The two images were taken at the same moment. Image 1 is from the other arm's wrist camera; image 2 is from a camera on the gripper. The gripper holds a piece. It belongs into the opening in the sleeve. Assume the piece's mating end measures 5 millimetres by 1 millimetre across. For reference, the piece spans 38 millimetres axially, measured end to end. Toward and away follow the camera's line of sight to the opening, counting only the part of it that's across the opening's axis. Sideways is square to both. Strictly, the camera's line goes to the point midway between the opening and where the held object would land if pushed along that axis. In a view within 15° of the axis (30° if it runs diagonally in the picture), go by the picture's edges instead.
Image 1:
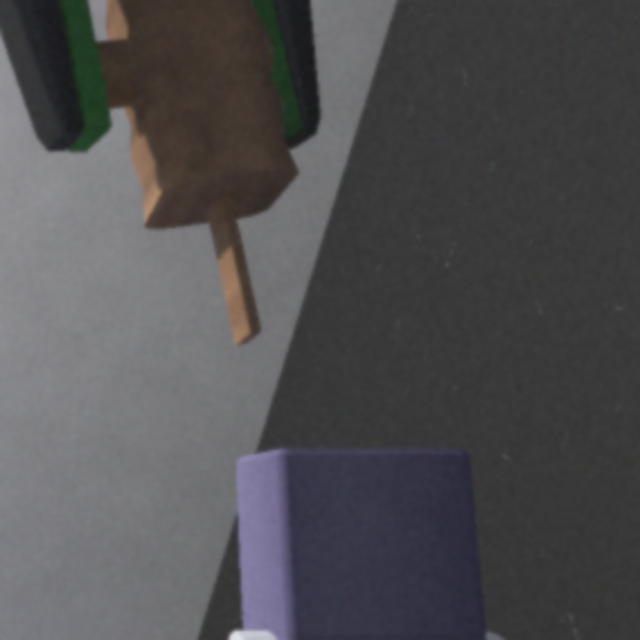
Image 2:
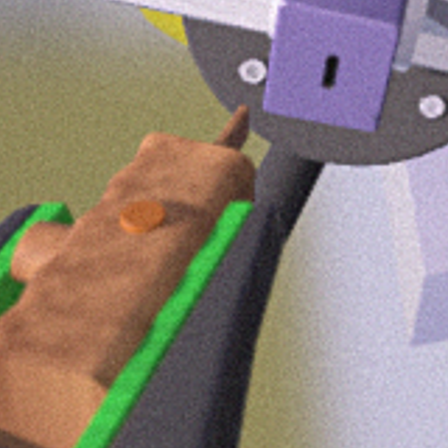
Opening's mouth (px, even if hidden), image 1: x=341, y=453
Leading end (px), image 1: x=248, y=338
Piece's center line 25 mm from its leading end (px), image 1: x=184, y=46
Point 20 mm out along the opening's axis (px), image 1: x=325, y=203
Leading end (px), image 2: x=244, y=121
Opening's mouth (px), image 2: x=330, y=72
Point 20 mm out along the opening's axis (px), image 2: x=294, y=193
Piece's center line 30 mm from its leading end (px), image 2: x=99, y=330
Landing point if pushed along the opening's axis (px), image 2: x=263, y=73
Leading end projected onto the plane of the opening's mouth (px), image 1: x=253, y=452
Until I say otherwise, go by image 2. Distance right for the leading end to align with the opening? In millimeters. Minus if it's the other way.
7.0
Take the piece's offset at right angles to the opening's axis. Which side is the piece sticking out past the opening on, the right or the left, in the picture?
left
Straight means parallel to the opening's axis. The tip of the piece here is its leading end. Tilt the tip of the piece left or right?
Left
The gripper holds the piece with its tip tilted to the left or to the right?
The tip is tilted to the right.
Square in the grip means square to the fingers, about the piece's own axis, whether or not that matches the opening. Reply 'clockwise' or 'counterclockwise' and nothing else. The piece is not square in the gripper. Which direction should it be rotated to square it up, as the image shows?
counterclockwise
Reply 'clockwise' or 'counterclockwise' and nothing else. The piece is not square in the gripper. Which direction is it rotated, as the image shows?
clockwise
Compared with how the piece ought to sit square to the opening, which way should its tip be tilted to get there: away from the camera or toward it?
Toward it
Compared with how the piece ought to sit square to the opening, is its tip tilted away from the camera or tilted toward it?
Away from the camera
